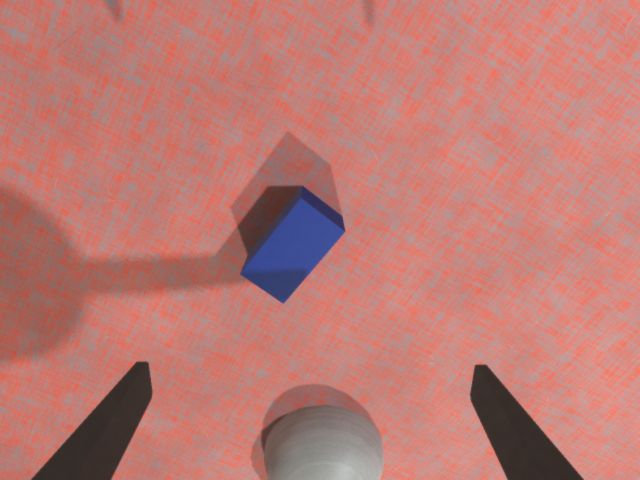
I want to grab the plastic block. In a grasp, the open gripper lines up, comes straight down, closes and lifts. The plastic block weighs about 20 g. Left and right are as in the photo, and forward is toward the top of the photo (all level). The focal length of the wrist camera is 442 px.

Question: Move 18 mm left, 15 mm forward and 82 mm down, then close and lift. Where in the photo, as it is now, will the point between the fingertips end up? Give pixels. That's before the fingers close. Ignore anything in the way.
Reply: (273, 233)

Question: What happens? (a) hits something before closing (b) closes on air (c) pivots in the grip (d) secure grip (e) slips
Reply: d
